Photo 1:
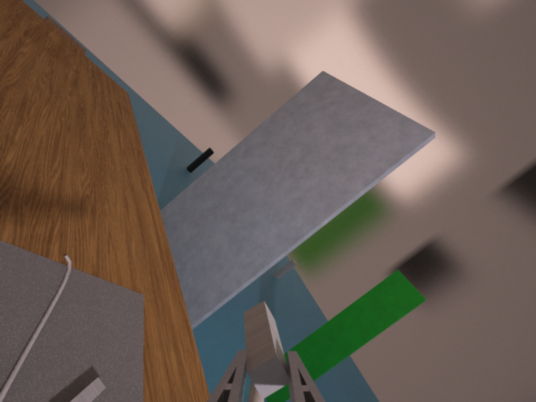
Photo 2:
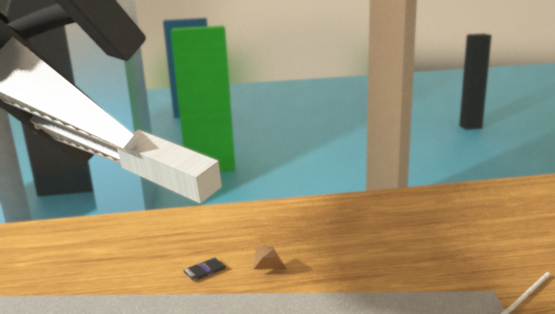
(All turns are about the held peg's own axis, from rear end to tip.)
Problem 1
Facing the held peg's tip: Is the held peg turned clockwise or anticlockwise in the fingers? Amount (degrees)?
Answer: Clockwise, 29°
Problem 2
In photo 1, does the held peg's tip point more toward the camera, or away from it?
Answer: Away
